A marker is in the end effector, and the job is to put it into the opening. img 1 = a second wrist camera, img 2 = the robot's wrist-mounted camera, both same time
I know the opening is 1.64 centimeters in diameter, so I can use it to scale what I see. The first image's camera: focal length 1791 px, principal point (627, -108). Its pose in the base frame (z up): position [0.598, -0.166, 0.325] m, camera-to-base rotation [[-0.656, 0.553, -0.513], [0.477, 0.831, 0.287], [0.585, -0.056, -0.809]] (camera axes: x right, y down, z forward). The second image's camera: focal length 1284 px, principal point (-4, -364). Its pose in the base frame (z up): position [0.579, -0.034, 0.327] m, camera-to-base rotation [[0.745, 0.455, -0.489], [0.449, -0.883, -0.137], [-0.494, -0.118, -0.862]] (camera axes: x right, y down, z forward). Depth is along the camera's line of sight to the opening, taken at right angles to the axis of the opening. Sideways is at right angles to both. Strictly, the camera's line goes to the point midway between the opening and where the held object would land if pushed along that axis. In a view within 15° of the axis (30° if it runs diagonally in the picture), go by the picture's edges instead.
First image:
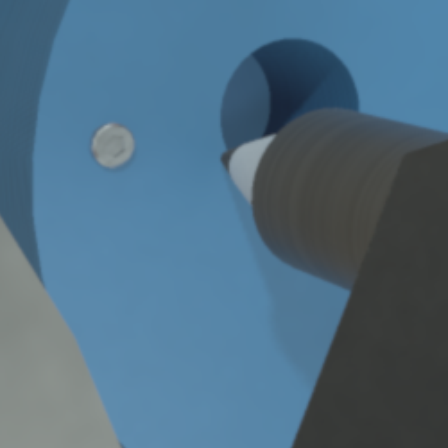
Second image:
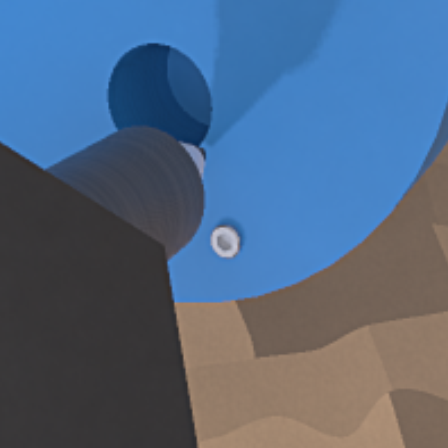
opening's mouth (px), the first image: (291, 114)
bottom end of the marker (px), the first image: (227, 158)
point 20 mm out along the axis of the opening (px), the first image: (379, 122)
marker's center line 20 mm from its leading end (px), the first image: (312, 185)
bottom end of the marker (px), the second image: (200, 153)
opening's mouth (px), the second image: (158, 101)
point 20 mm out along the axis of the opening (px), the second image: (100, 131)
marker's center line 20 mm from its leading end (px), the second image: (153, 185)
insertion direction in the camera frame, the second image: [0.49, 0.12, 0.86]
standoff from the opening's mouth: 1.9 mm
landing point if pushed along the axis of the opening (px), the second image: (205, 150)
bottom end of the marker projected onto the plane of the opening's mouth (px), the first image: (220, 157)
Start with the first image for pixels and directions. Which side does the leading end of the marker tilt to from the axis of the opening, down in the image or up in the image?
up
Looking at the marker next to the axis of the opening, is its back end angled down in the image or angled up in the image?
down
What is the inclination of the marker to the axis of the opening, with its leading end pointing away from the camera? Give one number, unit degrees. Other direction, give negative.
-0.8
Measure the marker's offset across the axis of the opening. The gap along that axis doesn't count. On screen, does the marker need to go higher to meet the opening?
Yes
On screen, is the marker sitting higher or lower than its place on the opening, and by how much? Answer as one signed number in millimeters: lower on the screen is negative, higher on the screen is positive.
-5.4 mm
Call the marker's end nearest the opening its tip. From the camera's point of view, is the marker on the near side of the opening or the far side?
The near side.
